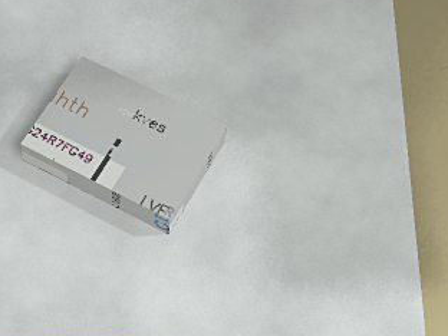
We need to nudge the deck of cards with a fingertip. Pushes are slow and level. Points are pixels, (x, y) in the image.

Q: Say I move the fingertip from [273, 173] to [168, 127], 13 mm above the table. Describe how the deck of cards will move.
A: It slides, and turns counterclockwise by about 20° (seen from above).
